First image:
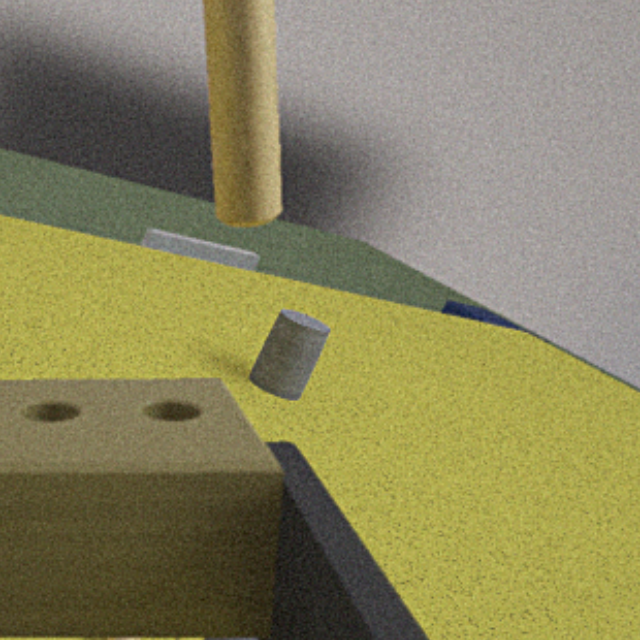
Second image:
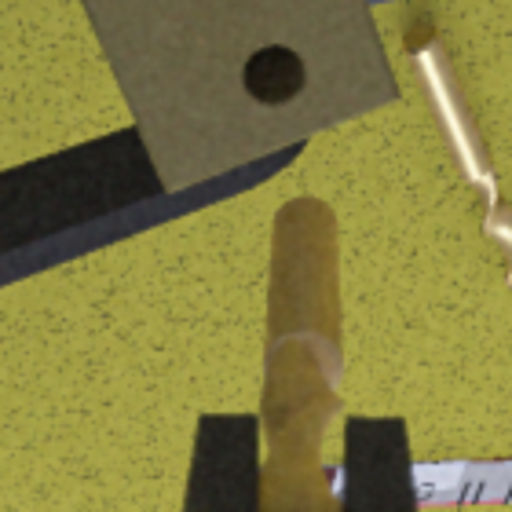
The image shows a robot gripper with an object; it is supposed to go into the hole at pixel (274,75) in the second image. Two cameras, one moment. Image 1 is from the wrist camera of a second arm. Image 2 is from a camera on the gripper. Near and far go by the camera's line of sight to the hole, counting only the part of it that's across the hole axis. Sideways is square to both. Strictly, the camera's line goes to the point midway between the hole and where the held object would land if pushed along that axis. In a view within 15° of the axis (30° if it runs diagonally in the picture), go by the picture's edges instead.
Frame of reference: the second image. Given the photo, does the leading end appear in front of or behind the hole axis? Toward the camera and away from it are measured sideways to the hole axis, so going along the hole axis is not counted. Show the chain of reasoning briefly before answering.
The second image: leading end at (305, 224), hole at (274, 75)
The first image: leading end at (248, 218), hole at (170, 409)
Let g be the gap along the axis, d the offset away from the second image's camera, and s the offset to the right in the second image
s ≈ -2.8 mm
In the second image it looks 14.6 mm out along the axis: 0.38 g + 0.92 d + 0.02 s = 14.6
In the first image it looks 20.2 mm out along the axis: 0.94 g + 0.06 d + 0.33 s = 20.2
Solving: g = 22.0 mm, d = 6.8 mm
Final answer: Behind

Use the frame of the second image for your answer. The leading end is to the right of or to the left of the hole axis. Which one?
Left

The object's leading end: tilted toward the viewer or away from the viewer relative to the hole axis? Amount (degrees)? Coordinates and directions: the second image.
Away, 8 degrees

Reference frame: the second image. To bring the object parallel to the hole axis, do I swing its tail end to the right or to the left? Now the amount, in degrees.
Right, 7 degrees

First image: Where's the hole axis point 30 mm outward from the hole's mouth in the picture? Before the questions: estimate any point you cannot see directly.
(182, 138)

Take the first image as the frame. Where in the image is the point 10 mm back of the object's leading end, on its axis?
(244, 122)

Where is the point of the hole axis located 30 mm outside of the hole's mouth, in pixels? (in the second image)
(323, 190)

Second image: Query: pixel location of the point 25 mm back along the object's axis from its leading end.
(303, 329)

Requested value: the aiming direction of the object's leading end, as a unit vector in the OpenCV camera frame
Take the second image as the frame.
[0.03, -0.39, 0.92]

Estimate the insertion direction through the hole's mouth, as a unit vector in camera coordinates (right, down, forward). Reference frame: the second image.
[-0.14, -0.46, 0.88]

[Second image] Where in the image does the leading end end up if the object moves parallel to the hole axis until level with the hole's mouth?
(272, 138)

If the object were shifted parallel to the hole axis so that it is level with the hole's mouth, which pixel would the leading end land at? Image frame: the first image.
(235, 417)

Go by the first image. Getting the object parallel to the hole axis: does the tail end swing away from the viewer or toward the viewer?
Away
